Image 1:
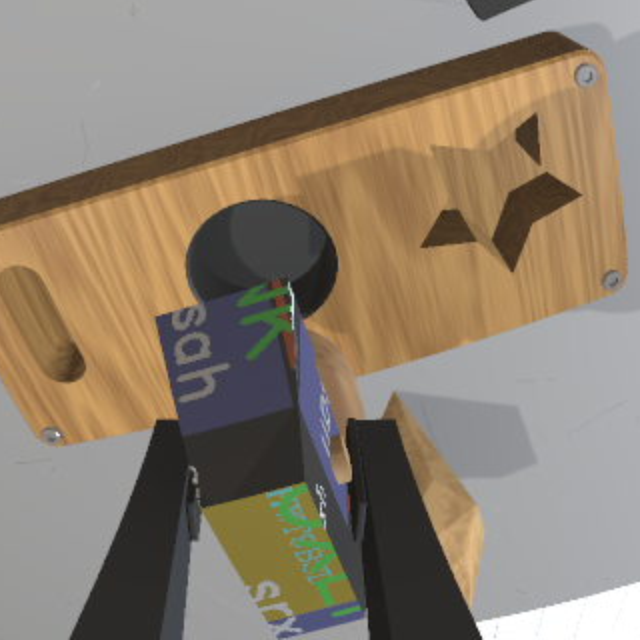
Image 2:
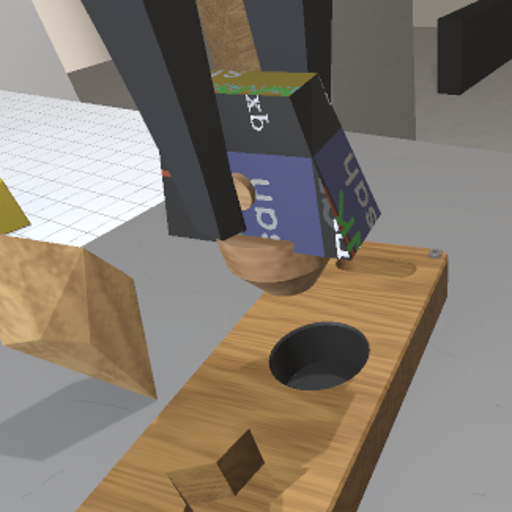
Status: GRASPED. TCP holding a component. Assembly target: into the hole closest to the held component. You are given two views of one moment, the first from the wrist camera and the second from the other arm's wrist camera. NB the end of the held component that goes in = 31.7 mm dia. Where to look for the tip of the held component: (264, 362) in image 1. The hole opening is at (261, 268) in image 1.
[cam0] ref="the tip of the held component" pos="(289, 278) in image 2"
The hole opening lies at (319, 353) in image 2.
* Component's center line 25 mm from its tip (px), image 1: (275, 448)
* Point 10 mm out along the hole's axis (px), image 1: (262, 292)
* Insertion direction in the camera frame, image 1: [-0.04, -0.33, 0.94]
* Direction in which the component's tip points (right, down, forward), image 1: [-0.08, -0.31, 0.95]
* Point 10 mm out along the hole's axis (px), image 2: (314, 330)
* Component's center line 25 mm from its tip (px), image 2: (267, 198)
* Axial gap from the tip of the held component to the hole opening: 27.6 mm
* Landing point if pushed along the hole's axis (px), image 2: (307, 348)
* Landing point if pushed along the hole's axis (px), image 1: (261, 289)
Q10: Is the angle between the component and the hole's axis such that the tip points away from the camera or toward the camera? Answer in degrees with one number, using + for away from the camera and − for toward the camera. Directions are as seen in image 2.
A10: 2.7
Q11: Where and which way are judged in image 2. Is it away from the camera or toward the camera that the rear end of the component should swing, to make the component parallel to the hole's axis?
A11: Away
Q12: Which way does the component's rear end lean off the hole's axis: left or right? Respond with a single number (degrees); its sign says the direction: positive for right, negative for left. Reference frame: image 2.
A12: -1.1
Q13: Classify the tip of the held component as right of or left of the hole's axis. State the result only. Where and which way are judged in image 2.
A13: Left
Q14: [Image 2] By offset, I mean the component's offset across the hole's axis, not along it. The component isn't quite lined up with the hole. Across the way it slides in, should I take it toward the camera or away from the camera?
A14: toward
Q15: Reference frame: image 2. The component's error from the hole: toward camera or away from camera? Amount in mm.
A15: Away from camera, 4.2 mm.
